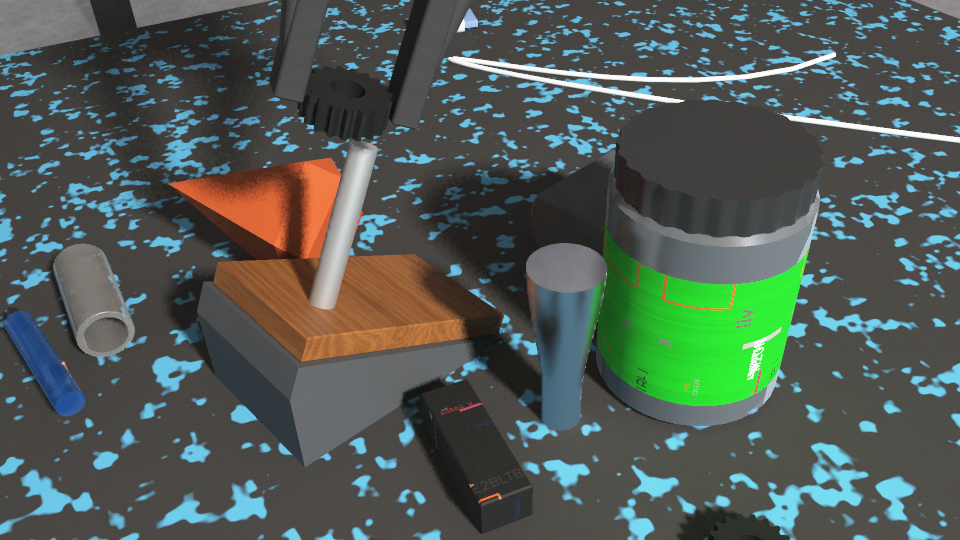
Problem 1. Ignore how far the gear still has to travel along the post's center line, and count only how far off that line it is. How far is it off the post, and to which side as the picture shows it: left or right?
7.8 mm to the left
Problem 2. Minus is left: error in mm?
-7.8 mm
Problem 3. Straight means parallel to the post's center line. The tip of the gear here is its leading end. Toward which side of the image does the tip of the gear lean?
Right
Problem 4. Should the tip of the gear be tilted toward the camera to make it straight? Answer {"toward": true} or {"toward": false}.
{"toward": true}
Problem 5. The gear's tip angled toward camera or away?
away
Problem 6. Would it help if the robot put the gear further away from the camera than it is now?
Yes
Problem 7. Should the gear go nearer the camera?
No
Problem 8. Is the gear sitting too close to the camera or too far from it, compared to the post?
Too close
